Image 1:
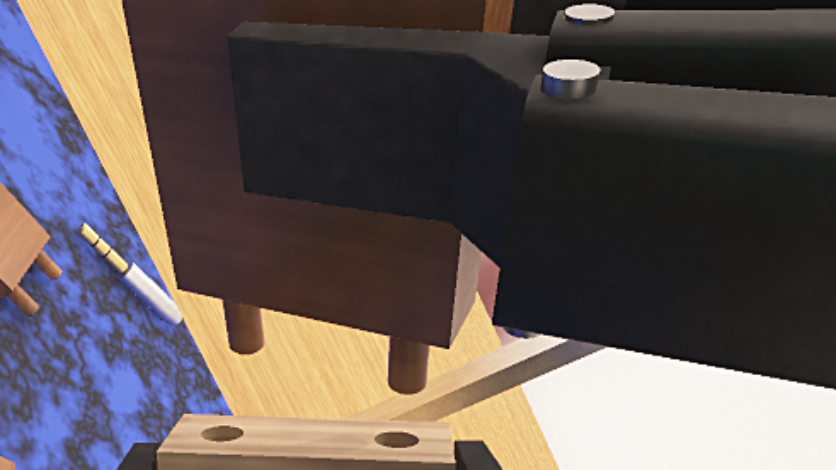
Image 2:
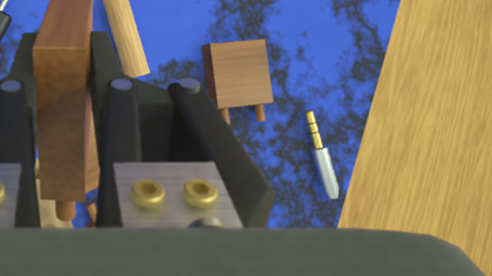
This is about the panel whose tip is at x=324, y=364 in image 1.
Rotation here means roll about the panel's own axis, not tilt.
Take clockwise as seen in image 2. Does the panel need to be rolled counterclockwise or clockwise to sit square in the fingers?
Counterclockwise

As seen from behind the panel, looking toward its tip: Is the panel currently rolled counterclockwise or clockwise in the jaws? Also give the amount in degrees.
Clockwise, 5.6°

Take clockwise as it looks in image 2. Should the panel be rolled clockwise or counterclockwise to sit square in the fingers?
Counterclockwise

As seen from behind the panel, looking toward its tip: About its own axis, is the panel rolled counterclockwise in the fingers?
No
